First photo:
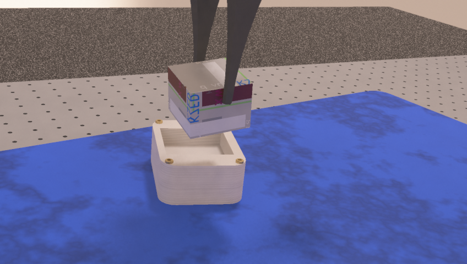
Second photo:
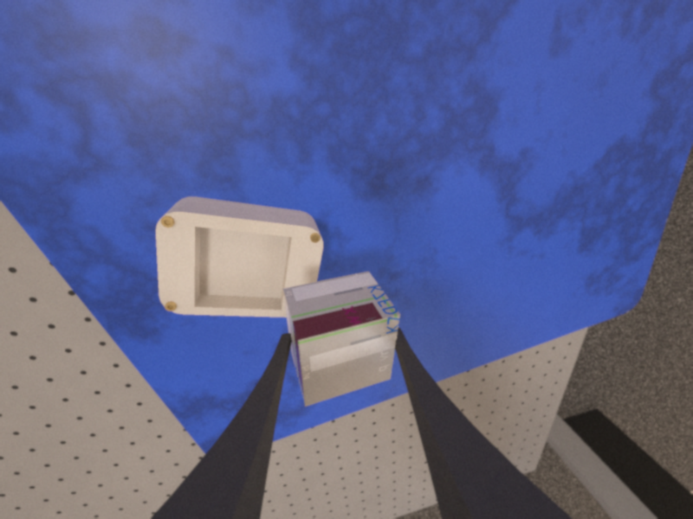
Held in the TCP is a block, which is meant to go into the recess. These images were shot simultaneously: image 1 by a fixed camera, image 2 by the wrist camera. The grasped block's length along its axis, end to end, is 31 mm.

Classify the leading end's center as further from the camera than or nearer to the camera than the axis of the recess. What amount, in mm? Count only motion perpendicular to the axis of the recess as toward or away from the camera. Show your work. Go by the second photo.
The second photo: leading end at (328, 312), recess at (242, 272)
The first photo: leading end at (208, 118), recess at (195, 140)
Let g be the gap along the axis, d the offset away from the second photo's camera, and s the offset to the right in the second photo
s ≈ 41.3 mm
In the second photo it looks 13.6 mm out along the axis: 0.47 g + 0.85 d - 0.22 s = 13.6
In the first photo it looks 15.0 mm out along the axis: 0.92 g - 0.14 d - 0.37 s = 15.0
Solving: g = 34.1 mm, d = 7.8 mm
=> further, 7.8 mm
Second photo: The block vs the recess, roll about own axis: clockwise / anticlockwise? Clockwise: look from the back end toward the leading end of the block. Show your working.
Across its leading end, its midline runs from (287, 321) to (366, 303)
Matched to the recess, that would run from (287, 314) to (364, 310)
So it's rolled about 13° anticlockwise
=> anticlockwise
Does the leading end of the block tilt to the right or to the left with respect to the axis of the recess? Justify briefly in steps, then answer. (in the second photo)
Leading end at (328, 312)
30 mm back along its center line: (349, 360)
If it were straight, that would be at (341, 356)
The difference has a component of 8.8 px to the right
At about 2.45 px/mm, that's 8.8 / 2.45 = 3.6 mm
Its back end leans asin(3.6 / 30) = 7° that way, so its leading end points to the left
=> left
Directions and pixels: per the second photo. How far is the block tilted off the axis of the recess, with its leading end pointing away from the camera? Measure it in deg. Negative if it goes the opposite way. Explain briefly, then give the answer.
Leading end at (328, 312)
30 mm back along its center line: (349, 360)
If it were straight, that would be at (341, 356)
The difference has a component of 6.0 px further from the camera
At about 1.87 px/mm, that's 6.0 / 1.87 = 3.2 mm
Its back end leans asin(3.2 / 30) = 6° that way, so its leading end points nearer to the camera
=> -6
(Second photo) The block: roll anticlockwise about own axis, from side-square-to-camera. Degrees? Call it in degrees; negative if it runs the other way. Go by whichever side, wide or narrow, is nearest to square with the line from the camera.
-17
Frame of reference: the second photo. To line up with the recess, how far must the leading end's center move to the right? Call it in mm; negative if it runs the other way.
-41.3
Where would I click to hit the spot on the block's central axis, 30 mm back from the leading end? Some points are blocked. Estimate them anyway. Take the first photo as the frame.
(209, 76)
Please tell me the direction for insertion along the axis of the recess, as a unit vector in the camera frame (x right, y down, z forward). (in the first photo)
[-0.10, 0.93, 0.37]
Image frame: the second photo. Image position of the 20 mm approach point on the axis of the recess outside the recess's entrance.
(239, 291)
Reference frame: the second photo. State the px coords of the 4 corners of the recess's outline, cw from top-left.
(194, 226), (291, 237), (281, 310), (194, 307)
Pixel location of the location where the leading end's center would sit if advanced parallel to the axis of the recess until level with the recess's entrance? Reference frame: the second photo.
(318, 278)
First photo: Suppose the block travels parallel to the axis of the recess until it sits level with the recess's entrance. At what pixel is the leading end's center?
(204, 166)
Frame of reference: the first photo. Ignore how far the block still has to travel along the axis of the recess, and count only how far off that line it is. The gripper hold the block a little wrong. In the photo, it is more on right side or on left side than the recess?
Right side
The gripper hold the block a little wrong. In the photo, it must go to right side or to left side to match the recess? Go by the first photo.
Left side
